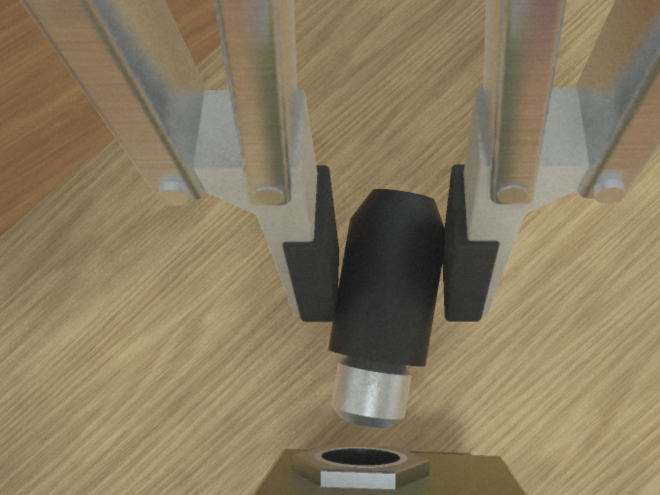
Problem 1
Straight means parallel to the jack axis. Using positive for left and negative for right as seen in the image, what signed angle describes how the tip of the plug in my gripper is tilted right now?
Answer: 8°
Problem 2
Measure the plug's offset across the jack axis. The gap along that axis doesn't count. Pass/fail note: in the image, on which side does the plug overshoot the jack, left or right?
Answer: Right
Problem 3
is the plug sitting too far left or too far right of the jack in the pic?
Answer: too far right
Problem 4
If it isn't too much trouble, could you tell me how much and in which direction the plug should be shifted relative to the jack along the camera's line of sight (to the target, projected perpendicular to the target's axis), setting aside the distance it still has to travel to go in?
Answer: 2.1 mm toward the camera
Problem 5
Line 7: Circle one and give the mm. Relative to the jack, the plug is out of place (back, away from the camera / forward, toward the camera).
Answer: Back, away from the camera, 2.1 mm
